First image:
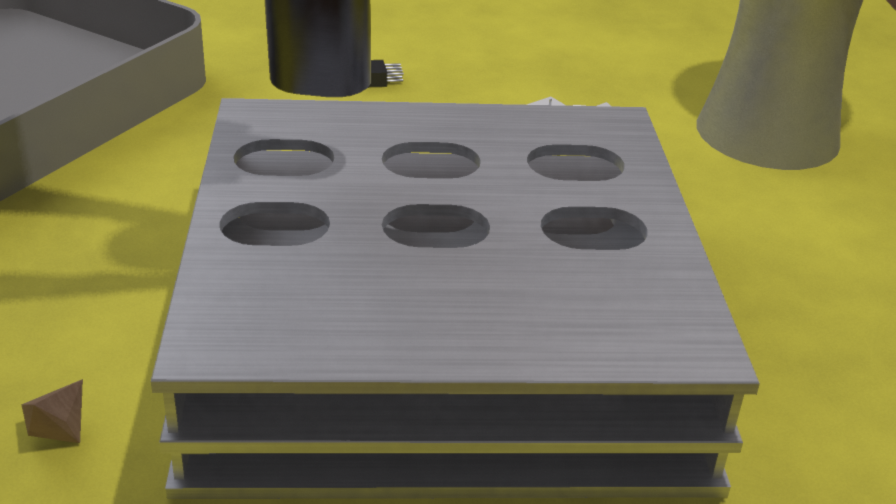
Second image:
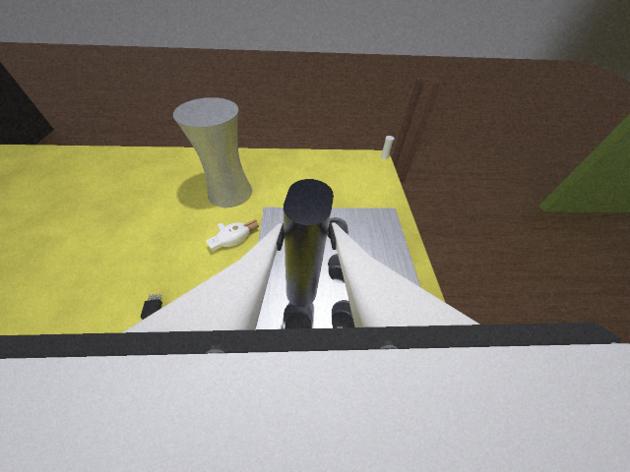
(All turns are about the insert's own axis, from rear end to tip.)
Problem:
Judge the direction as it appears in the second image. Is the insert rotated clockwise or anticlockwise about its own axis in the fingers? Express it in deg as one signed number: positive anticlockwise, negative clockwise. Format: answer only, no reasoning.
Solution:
-10
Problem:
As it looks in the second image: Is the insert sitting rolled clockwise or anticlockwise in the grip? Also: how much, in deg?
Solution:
clockwise, 10°
